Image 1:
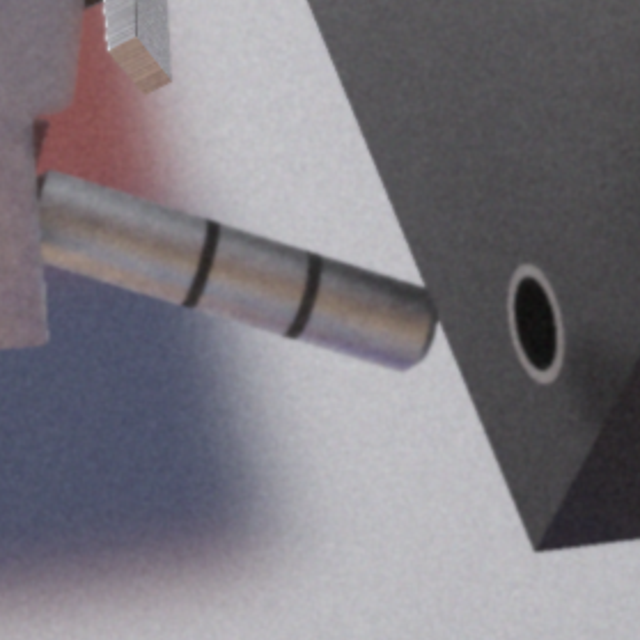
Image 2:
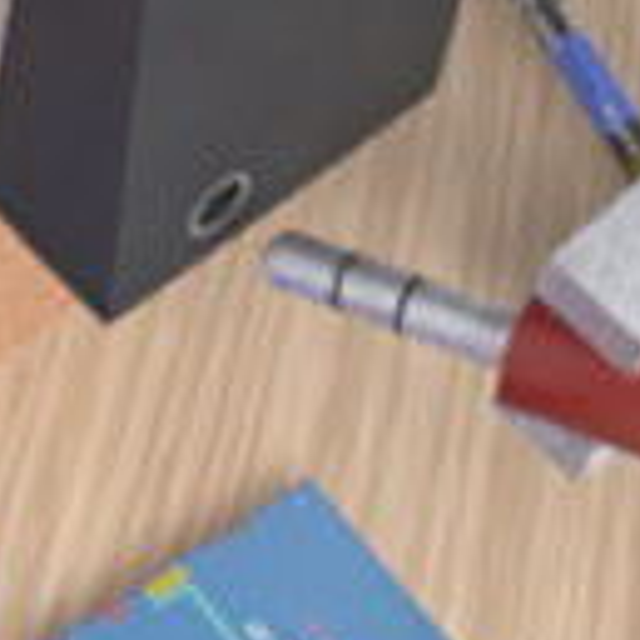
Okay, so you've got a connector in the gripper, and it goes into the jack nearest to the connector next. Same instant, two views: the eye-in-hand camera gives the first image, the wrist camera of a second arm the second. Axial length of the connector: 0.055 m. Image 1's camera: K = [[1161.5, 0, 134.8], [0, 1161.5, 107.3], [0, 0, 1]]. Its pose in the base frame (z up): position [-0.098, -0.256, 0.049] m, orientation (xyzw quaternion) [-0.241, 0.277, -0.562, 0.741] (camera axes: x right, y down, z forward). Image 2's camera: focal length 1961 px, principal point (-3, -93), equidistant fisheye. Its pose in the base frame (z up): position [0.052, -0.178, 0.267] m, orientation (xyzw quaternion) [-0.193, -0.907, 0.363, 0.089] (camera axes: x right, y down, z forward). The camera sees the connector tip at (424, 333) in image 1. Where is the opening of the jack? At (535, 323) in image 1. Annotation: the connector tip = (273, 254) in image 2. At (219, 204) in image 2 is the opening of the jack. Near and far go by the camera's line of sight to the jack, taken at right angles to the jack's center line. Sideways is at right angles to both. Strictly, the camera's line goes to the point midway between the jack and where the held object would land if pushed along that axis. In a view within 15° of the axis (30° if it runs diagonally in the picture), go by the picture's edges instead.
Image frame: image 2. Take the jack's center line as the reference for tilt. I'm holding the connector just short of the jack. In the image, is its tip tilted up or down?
Down
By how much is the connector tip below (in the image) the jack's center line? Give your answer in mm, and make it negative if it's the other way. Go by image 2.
-0.1
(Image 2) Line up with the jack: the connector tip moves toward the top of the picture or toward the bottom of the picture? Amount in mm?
Down, 0.1 mm
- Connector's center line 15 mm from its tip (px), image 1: (225, 271)
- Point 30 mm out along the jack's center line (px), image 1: (124, 364)
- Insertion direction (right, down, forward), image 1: [0.99, -0.07, 0.12]
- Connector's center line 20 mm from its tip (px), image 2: (439, 315)
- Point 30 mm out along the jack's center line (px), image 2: (417, 392)
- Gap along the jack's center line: 8.4 mm
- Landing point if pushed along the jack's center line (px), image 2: (220, 203)
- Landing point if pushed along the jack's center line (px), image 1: (535, 322)
